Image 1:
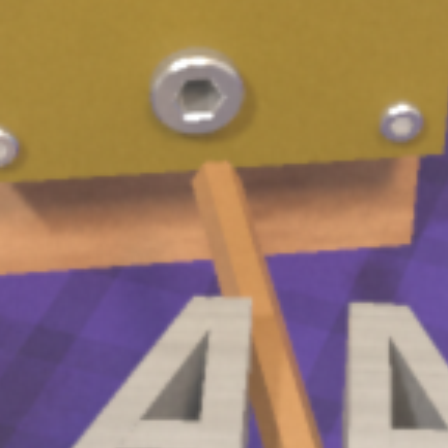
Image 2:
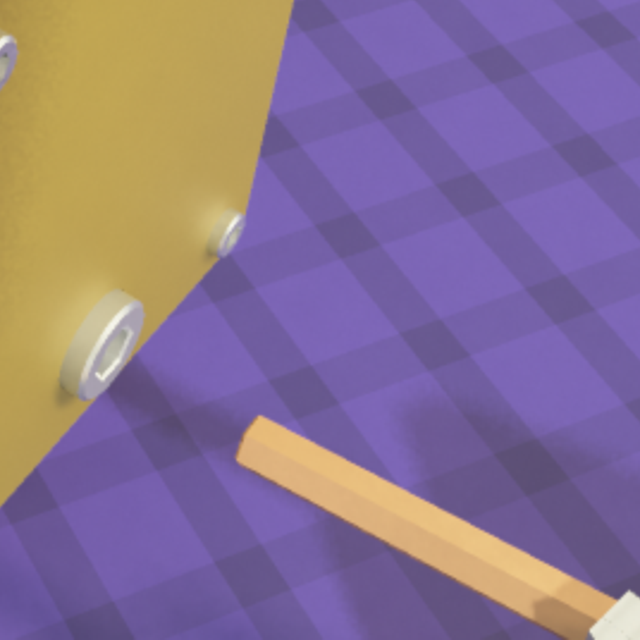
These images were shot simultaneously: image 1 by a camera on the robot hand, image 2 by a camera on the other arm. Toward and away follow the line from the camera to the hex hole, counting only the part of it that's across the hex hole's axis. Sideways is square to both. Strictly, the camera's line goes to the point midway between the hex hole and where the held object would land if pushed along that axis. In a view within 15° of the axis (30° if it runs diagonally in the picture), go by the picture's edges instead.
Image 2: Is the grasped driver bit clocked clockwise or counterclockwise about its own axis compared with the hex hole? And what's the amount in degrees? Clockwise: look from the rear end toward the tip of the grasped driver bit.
0°
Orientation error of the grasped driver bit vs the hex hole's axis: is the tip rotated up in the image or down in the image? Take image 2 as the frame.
Down
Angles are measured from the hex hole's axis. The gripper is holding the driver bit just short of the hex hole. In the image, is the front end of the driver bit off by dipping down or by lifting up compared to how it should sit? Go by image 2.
down
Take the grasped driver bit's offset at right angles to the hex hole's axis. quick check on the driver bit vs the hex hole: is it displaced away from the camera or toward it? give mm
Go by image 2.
away from the camera, 1 mm
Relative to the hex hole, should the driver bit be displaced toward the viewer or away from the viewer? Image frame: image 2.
Toward the viewer
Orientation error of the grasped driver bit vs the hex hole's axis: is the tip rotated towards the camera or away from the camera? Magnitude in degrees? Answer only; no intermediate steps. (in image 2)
Away, 3°
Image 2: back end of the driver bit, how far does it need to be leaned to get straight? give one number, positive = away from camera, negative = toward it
+3°
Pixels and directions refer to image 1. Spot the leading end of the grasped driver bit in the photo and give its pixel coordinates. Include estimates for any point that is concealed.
[215, 178]
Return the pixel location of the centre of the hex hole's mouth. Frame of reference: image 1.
[198, 98]
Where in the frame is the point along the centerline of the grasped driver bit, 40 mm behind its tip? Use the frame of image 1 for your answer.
[288, 430]
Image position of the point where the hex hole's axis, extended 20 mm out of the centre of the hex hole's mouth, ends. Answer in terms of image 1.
[221, 214]
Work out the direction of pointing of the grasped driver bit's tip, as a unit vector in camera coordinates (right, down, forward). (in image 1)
[-0.24, -0.60, 0.76]
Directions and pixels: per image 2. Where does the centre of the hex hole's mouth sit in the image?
[114, 353]
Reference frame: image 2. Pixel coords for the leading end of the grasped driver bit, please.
[247, 439]
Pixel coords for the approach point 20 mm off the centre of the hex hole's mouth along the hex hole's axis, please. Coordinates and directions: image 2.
[320, 482]
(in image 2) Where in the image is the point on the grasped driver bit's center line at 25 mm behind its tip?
[538, 593]
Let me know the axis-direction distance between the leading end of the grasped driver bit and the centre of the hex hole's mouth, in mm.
13 mm
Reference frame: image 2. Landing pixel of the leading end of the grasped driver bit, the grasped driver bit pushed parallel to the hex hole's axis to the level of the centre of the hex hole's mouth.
[115, 356]
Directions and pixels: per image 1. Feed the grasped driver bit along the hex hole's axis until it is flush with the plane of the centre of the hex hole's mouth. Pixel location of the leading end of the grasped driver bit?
[200, 104]
